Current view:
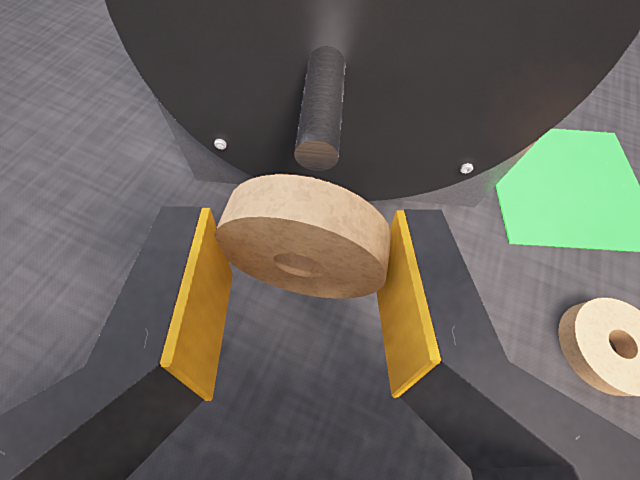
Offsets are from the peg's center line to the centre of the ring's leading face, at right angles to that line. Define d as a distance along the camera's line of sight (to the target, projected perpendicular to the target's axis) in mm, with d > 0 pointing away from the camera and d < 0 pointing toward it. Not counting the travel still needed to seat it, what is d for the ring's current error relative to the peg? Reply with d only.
3.1
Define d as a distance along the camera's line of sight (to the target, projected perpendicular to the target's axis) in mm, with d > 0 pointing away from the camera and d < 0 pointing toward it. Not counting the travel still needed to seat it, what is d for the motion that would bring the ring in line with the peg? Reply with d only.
-3.1
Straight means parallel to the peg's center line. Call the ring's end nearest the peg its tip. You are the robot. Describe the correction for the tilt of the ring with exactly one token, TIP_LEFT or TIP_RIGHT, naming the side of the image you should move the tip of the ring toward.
TIP_LEFT
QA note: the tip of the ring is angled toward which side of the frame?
Right
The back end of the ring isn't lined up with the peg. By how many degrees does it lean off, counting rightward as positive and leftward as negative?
-8°
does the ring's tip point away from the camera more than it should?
yes
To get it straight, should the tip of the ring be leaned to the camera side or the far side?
Lean it 2° to the camera side.
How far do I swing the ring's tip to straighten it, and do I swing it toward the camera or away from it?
2°, toward the camera
